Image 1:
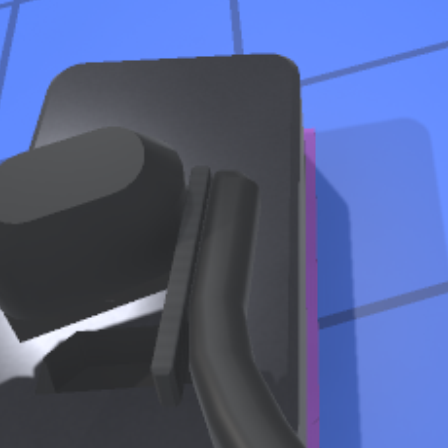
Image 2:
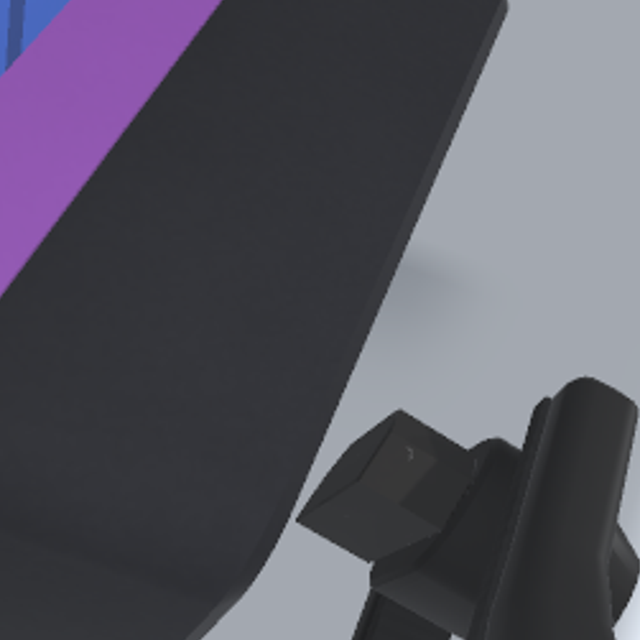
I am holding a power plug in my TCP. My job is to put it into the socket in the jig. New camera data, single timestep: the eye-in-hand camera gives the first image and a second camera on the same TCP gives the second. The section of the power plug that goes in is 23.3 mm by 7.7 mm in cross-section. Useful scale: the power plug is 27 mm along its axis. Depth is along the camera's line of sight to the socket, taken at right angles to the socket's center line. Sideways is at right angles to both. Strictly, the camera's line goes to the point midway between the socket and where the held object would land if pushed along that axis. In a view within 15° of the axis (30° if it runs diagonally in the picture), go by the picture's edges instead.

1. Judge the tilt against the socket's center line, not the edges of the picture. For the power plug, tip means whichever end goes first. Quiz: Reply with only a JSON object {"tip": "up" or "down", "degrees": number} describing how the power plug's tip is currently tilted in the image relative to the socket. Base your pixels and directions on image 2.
{"tip": "up", "degrees": 8}
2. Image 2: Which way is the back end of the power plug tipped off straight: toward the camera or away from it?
The back end is tipped toward the camera.
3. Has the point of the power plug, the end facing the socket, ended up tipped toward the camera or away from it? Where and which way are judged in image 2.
Away from it
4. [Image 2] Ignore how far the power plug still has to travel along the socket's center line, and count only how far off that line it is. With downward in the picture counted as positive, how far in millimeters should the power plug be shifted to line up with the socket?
+7.6 mm
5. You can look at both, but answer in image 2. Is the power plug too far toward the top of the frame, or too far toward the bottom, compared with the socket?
Too far toward the top
